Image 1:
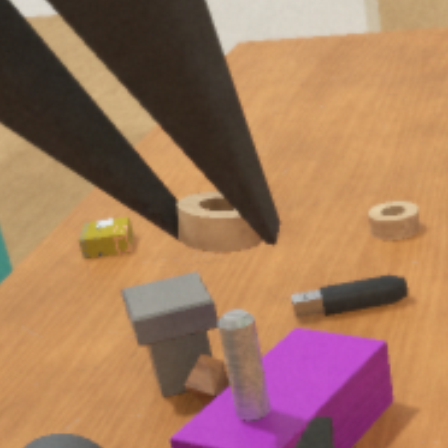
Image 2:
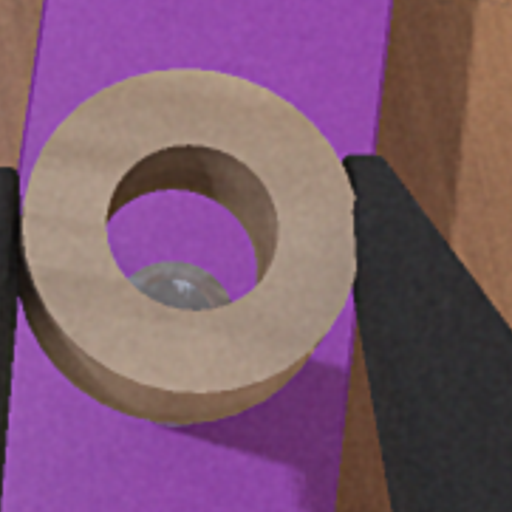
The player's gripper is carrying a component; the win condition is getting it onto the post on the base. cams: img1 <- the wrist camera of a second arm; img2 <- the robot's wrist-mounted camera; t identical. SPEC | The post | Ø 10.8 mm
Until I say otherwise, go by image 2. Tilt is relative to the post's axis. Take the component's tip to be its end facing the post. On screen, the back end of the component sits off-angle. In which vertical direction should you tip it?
Down

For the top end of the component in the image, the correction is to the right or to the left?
left

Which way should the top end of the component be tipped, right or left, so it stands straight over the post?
It should be tipped left.

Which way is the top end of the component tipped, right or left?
It's tipped right.
